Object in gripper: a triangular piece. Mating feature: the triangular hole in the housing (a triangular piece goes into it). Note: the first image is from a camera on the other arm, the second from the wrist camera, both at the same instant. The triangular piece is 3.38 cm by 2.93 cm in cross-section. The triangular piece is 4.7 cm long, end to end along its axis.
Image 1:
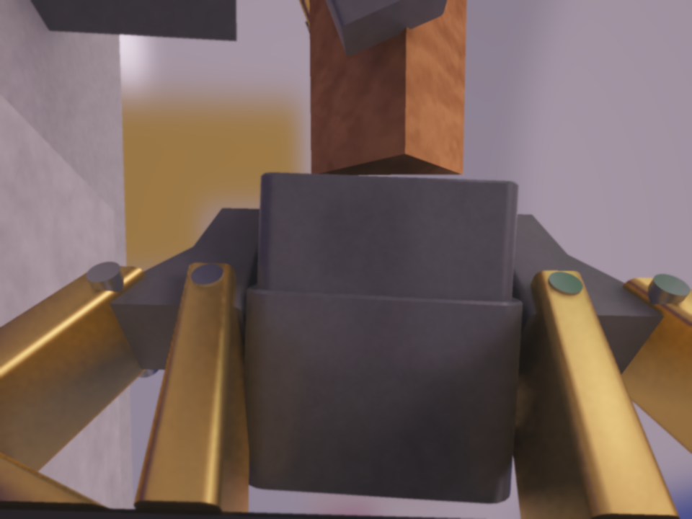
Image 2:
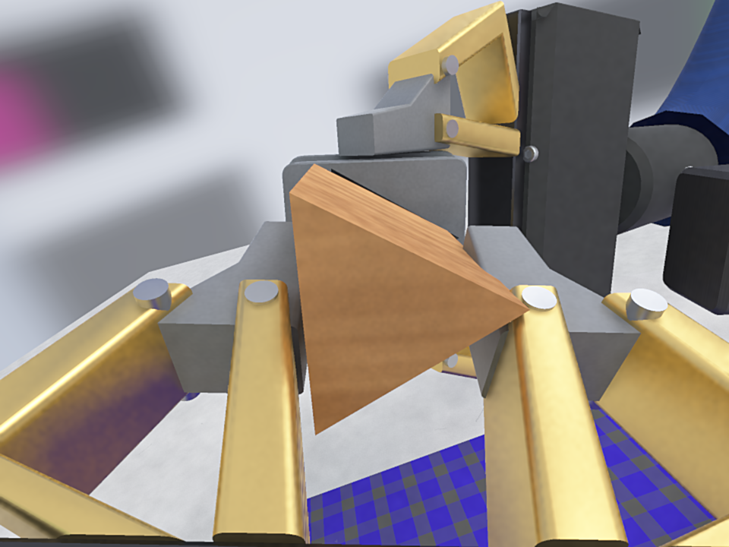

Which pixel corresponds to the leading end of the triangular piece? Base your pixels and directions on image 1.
(391, 169)
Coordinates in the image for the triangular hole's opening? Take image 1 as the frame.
(380, 192)
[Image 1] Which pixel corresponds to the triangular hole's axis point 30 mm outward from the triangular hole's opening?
(388, 33)
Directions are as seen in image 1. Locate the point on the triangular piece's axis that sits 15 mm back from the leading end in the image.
(392, 92)
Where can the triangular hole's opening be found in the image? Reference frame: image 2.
(376, 240)
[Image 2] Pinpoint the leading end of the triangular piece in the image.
(363, 236)
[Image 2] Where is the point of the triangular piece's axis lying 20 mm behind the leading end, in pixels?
(367, 261)
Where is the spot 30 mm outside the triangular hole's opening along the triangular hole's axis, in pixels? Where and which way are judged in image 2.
(381, 274)
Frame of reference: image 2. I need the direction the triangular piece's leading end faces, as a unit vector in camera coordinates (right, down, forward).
[-0.04, -0.31, 0.95]
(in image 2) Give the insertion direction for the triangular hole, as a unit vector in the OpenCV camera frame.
[0.00, -0.27, 0.96]
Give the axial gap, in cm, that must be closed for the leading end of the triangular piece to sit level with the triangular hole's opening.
0.5 cm
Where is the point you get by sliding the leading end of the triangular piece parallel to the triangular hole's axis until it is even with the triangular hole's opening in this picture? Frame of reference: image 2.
(363, 232)
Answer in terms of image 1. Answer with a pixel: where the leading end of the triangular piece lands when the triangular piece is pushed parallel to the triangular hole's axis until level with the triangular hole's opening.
(390, 194)
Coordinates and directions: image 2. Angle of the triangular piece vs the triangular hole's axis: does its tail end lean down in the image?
Yes
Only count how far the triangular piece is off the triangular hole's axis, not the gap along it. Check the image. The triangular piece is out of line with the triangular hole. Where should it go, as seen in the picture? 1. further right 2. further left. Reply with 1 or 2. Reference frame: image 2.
1
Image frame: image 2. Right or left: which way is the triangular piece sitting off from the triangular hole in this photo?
left
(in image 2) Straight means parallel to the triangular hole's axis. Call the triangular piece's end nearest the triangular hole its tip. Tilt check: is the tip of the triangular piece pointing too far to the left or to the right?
left
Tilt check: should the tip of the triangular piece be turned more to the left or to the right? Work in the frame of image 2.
right
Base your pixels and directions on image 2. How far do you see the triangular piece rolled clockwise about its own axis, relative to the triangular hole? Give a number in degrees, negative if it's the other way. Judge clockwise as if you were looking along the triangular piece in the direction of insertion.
-1
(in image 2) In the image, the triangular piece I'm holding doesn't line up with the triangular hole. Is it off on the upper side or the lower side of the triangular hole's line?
upper
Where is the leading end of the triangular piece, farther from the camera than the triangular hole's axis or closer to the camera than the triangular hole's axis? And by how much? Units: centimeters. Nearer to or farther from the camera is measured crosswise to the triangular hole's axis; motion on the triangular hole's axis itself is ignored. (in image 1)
0.3 cm farther
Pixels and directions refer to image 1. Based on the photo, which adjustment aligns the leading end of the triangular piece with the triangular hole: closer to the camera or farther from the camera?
Closer
